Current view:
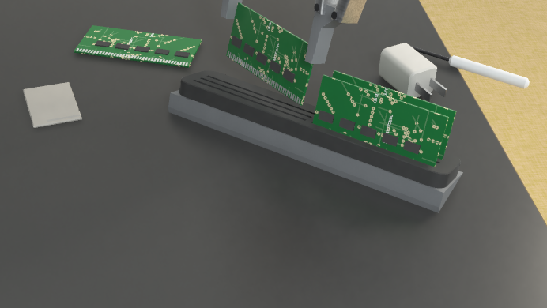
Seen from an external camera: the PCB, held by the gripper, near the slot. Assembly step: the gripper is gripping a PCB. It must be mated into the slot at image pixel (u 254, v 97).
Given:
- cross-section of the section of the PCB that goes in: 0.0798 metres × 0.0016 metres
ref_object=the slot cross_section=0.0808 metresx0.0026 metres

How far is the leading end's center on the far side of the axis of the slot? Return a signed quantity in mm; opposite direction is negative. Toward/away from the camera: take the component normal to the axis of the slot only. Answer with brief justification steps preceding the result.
Leading end at (262, 79), slot at (254, 97)
Gap along the axis ≈ 10.7 mm
Pushed straight in, it lands at (259, 95)
Its miss has a component of 2.7 px farther from the camera
Scale that way ≈ 0.49 px/mm
Offset = 2.7 / 0.49 = 5.5 mm
Final answer: 5.5
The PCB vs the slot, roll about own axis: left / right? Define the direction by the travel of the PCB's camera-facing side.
left
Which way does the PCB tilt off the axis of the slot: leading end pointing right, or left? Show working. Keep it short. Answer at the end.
Leading end at (262, 79)
30 mm back along its center line: (273, 34)
If it were straight, that would be at (271, 33)
The difference has a component of 2.5 px right
At about 1.63 px/mm, that's 2.5 / 1.63 = 1.5 mm
Its rear end leans asin(1.5 / 30) = 3° that way, so its leading end points left
Final answer: left
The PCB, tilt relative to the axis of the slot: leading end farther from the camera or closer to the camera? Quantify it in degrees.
farther, 1°
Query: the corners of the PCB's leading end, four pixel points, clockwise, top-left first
(227, 56), (229, 56), (300, 104), (298, 104)
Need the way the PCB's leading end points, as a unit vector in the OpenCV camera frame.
[-0.27, 0.88, 0.38]
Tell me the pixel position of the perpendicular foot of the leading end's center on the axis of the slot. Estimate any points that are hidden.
(257, 81)
